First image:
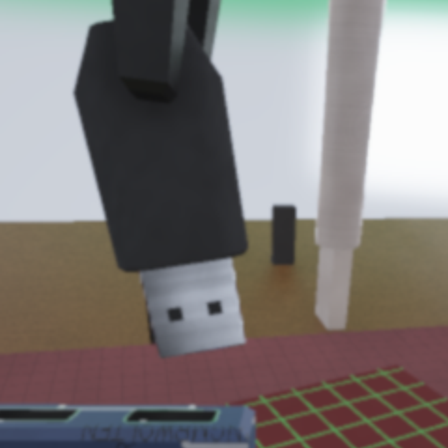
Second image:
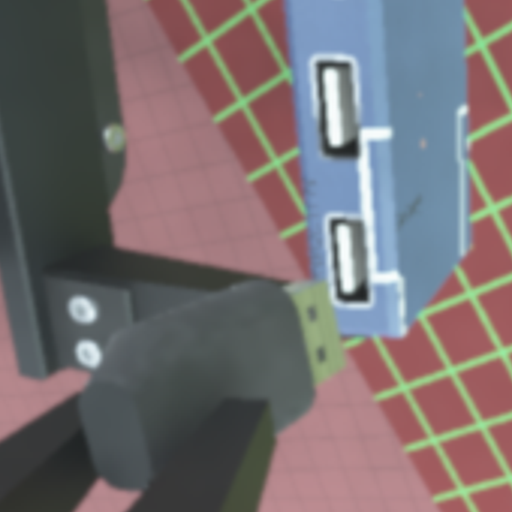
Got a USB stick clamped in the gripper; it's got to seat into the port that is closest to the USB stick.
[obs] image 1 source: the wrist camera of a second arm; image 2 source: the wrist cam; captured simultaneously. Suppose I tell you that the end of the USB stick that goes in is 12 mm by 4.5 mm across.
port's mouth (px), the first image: (172, 416)
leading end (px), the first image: (202, 347)
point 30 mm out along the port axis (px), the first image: (156, 198)
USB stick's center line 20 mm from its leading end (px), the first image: (172, 196)
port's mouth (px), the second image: (349, 261)
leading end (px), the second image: (322, 323)
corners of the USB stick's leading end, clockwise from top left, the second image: (297, 281), (328, 277), (347, 366), (316, 369)
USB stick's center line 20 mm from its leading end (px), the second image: (233, 372)
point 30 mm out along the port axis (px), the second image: (247, 352)
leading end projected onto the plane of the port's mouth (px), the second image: (351, 295)
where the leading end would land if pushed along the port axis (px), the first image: (206, 416)
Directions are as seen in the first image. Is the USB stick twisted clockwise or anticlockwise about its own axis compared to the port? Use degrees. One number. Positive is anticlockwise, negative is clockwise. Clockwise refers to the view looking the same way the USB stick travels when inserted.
+11.3
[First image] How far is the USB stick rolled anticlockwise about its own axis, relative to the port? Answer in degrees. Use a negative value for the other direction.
+11.3
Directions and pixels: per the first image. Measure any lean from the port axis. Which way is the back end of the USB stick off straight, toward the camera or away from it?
Toward the camera, by 3.3°.
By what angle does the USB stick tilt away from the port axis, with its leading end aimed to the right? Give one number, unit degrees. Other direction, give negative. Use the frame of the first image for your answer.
+8.3
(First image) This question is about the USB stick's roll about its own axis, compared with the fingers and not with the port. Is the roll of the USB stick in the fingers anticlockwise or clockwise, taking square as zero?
anticlockwise
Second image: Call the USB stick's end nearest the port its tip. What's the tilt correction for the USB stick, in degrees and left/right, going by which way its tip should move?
4.8° left
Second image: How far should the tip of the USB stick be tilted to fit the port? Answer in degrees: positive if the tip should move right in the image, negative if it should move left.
-4.8°
